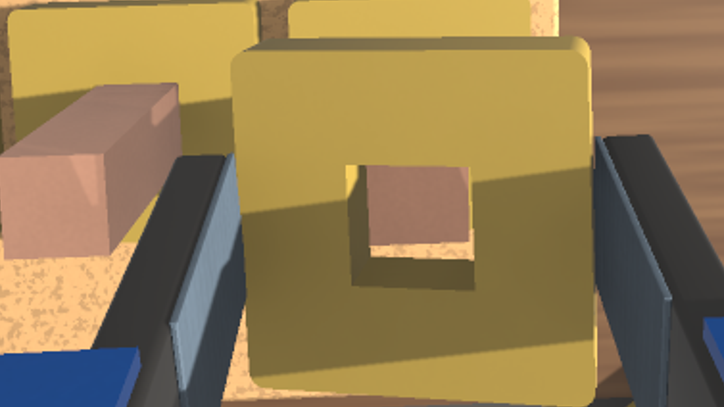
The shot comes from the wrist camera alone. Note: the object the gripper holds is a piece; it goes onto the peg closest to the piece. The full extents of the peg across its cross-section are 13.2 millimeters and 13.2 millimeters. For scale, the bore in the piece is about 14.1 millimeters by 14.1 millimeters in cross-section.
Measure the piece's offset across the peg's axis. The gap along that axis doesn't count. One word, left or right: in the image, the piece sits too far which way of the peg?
right
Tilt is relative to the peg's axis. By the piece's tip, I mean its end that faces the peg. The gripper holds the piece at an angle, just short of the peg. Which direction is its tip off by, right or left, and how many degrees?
Right, 12.3 degrees
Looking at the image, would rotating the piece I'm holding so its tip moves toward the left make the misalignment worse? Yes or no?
No
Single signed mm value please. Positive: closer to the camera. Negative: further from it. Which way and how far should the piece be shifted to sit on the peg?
-1
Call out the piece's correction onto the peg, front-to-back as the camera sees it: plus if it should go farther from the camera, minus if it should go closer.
+1 mm
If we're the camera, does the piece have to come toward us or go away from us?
away from us
